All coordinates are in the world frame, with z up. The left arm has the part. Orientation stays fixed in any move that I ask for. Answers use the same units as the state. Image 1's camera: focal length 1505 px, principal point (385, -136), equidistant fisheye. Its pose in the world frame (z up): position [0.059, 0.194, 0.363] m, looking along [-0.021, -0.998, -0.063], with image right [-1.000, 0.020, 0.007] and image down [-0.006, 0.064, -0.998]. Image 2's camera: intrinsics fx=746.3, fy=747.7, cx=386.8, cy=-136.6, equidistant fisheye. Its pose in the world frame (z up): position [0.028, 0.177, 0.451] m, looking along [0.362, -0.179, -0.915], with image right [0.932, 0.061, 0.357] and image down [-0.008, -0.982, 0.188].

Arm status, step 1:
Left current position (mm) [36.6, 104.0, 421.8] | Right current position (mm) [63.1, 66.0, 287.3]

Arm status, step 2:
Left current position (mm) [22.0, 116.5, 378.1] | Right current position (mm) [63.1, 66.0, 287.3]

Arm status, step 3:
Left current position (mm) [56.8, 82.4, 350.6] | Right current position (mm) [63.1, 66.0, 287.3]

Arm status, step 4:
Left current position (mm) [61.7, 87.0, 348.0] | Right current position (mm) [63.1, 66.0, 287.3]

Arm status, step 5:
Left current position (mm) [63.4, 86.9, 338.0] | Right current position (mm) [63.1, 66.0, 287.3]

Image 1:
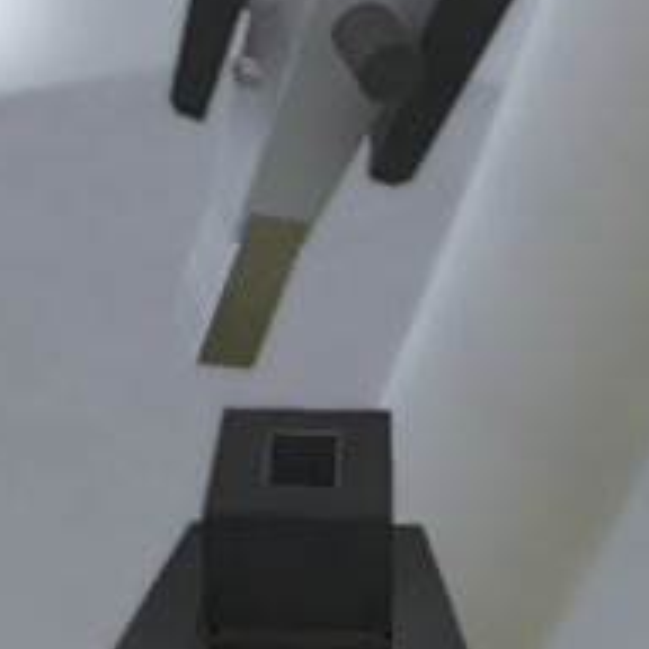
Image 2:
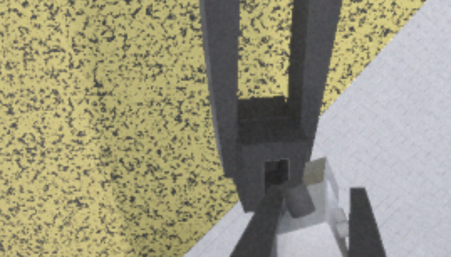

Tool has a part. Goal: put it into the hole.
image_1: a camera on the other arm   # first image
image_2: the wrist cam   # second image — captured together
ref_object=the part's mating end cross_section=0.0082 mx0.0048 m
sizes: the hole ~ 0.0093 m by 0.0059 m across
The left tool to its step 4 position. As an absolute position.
[61.7, 87.0, 348.0]
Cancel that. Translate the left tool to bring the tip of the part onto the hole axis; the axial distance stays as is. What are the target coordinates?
[56.8, 77.7, 338.6]
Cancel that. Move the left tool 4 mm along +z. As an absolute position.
[63.4, 86.9, 342.0]
